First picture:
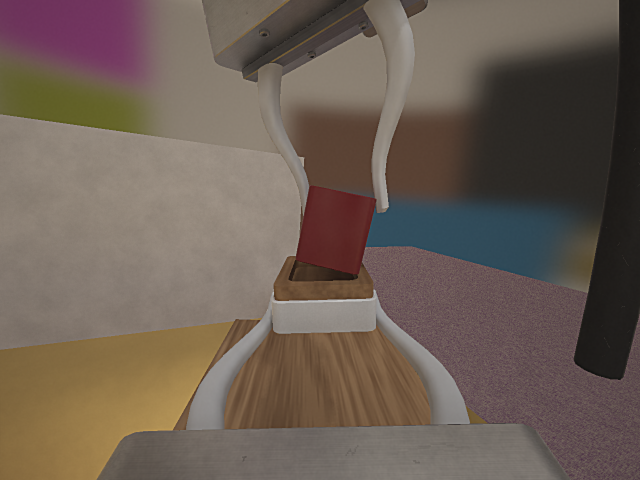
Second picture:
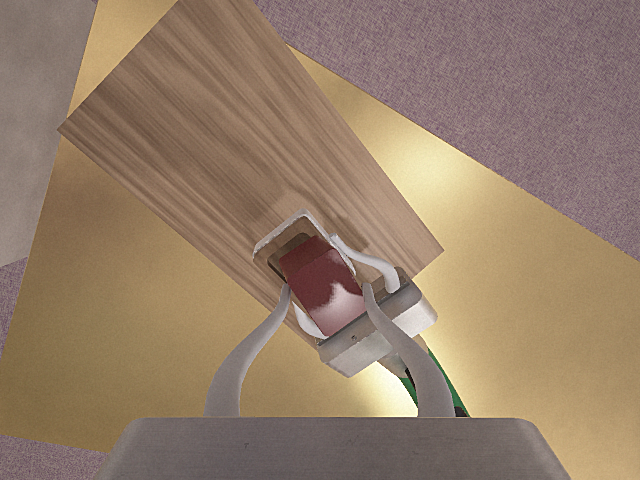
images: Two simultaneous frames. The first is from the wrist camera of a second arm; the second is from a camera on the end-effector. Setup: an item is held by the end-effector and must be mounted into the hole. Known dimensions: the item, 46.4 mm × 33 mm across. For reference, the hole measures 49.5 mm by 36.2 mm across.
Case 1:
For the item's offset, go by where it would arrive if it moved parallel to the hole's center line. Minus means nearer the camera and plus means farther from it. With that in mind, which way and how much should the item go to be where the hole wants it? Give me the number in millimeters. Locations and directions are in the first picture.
+3.1 mm
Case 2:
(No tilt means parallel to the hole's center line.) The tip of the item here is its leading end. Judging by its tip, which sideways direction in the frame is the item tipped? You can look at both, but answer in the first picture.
Left
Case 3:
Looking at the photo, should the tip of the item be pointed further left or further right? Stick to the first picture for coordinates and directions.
It should be pointed further right.
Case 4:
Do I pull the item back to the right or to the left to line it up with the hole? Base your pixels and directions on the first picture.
left
